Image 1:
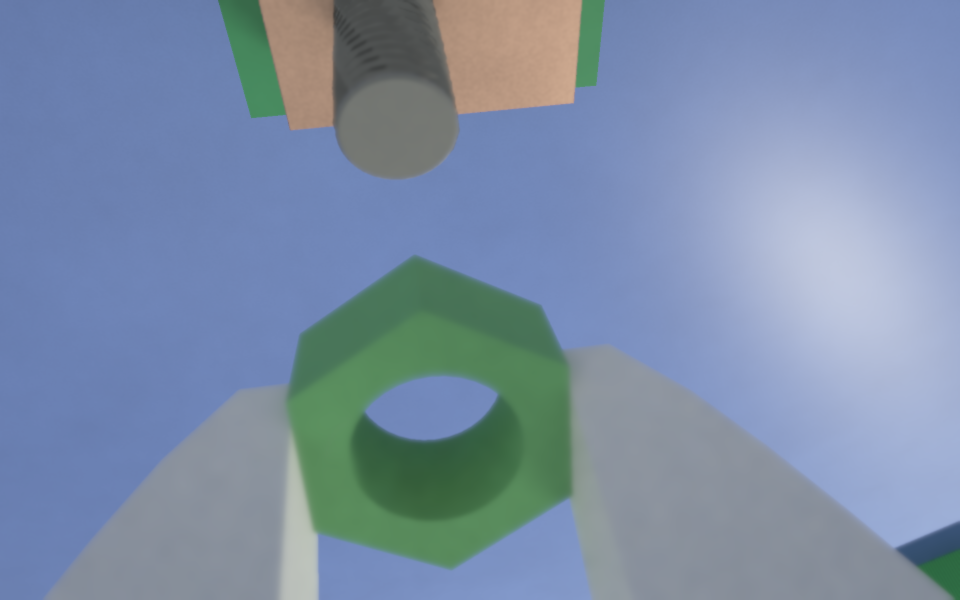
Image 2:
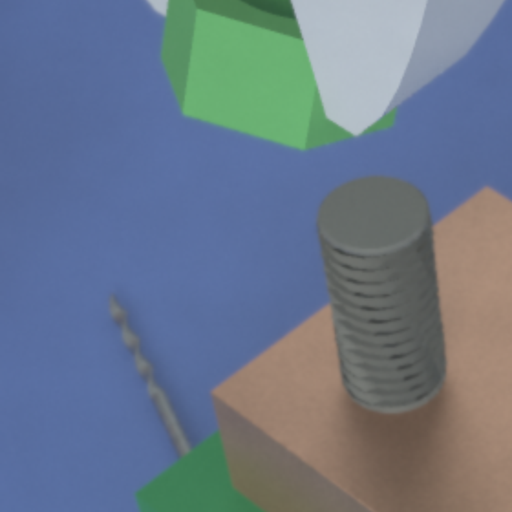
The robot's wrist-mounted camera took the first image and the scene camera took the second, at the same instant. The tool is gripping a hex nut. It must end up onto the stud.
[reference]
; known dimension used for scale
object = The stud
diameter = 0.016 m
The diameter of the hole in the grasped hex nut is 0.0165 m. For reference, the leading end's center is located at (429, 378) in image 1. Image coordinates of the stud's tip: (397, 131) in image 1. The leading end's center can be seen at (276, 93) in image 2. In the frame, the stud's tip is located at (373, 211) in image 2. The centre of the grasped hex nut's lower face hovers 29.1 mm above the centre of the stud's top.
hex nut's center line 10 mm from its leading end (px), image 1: (435, 429)
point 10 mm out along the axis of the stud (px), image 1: (403, 180)
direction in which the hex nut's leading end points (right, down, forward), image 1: [-0.12, -0.41, 0.90]
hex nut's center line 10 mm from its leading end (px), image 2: (289, 18)
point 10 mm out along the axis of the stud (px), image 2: (365, 156)
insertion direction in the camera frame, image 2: [-0.01, 0.67, 0.74]
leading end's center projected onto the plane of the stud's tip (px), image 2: (305, 262)
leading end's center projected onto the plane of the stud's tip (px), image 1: (409, 211)

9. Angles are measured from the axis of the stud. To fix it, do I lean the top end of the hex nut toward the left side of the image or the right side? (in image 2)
Left side

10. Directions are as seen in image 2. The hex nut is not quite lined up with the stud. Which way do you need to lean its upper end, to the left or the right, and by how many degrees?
To the left, 17°

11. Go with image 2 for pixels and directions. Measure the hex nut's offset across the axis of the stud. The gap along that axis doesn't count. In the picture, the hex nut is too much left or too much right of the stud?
Too much left

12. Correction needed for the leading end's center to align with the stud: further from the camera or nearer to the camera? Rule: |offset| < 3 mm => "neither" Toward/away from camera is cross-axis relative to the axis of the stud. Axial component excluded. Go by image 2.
further

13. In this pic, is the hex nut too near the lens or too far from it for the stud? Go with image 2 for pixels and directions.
Too near

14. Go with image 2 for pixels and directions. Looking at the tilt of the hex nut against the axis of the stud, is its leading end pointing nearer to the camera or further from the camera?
nearer
